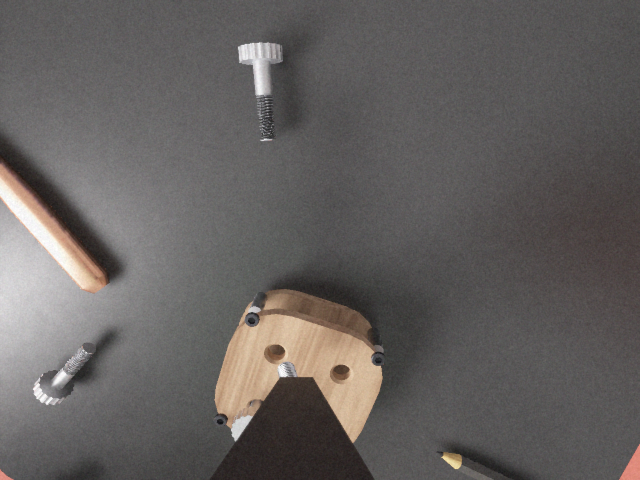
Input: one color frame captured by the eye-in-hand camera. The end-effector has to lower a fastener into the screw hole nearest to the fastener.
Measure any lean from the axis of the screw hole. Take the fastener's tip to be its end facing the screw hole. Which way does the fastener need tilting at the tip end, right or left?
Right
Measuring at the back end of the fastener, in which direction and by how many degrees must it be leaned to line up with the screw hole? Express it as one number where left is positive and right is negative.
+13.4°
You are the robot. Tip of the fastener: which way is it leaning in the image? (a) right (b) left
b
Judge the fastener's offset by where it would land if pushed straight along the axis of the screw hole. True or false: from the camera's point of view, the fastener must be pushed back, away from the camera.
True
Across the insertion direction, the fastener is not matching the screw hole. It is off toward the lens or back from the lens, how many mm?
Toward the lens, 3 mm.
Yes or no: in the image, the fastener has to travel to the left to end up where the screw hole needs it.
Yes
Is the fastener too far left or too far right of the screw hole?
right
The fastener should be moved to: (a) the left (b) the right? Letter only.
a
